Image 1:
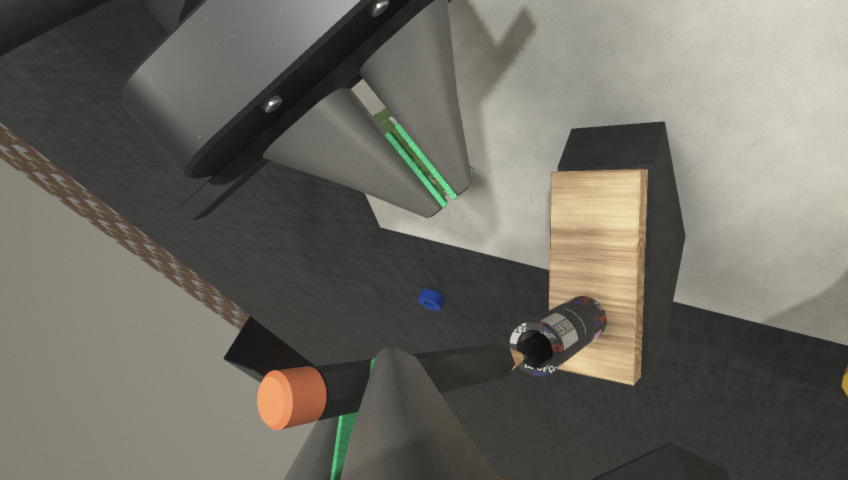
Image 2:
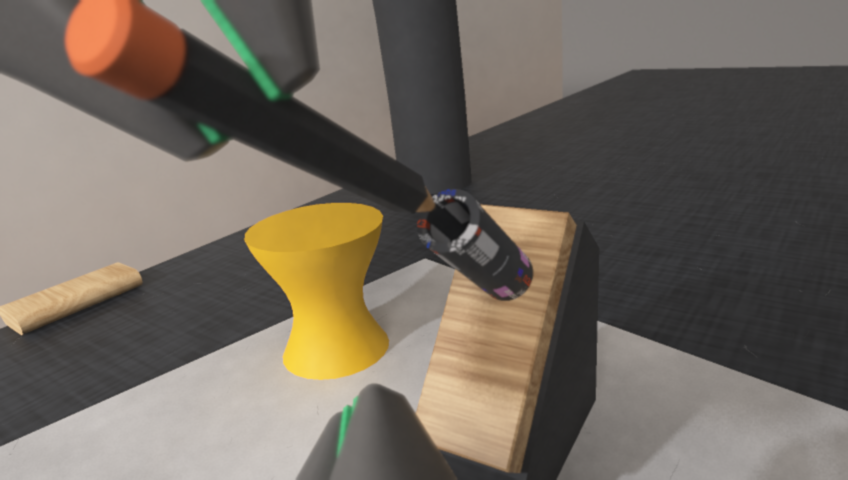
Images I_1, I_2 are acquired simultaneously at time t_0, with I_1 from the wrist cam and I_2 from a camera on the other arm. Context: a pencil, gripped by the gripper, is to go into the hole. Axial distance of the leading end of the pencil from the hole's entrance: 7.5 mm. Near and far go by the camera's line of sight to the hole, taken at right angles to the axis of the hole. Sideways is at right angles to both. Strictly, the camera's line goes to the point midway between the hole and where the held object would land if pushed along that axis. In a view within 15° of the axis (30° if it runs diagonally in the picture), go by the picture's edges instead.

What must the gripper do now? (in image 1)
Tilt the pencil's rear end 4° right and 10° down in the image, pivoting on its leading end. Then slide it straight in.
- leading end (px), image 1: (525, 356)
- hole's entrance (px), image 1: (534, 349)
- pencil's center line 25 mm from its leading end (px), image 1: (482, 363)
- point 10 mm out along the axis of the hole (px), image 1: (521, 357)
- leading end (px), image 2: (435, 208)
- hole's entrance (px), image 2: (447, 220)
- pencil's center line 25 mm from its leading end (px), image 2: (388, 183)
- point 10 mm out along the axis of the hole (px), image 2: (431, 205)
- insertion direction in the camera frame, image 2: [0.44, 0.34, 0.83]
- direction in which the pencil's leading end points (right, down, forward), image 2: [0.43, 0.15, 0.89]
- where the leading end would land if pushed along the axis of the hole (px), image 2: (447, 219)
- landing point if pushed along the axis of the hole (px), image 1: (534, 350)

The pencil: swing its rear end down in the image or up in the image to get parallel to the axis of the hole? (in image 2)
up

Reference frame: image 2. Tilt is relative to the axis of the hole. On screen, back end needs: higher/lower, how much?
Higher, 7°
